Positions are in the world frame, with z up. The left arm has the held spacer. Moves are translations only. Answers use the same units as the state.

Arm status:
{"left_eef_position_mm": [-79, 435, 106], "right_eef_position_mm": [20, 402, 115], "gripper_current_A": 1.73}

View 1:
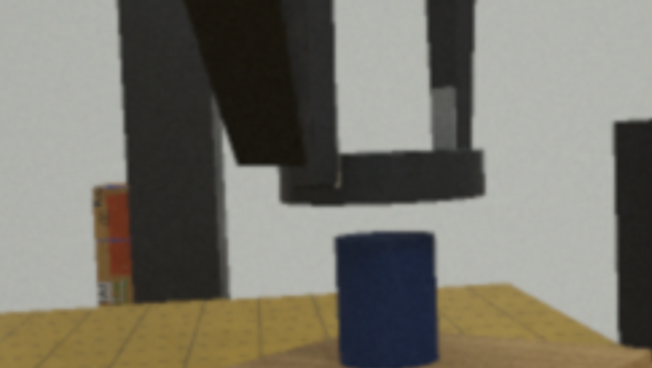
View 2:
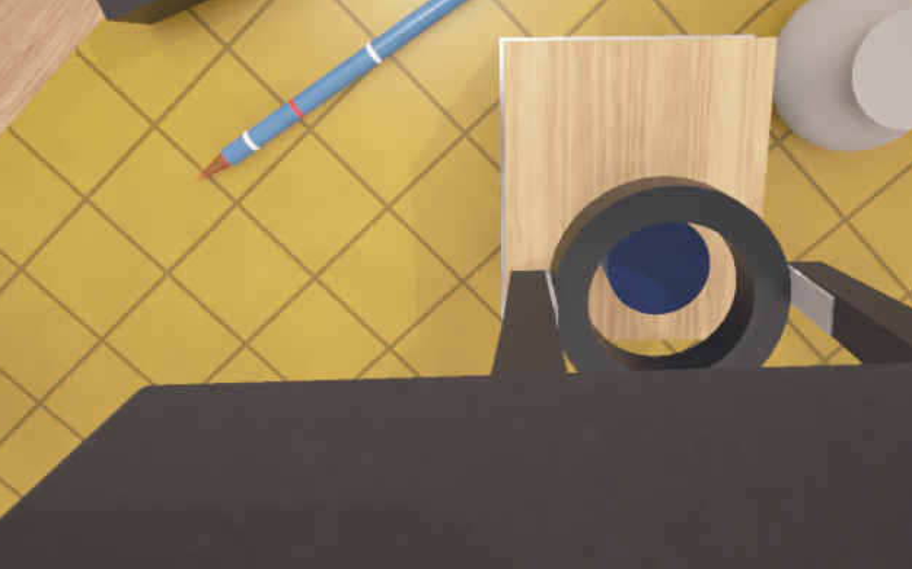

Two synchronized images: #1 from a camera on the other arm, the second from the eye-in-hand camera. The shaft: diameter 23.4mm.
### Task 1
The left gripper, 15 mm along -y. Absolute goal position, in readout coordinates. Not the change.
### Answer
[-79, 420, 106]
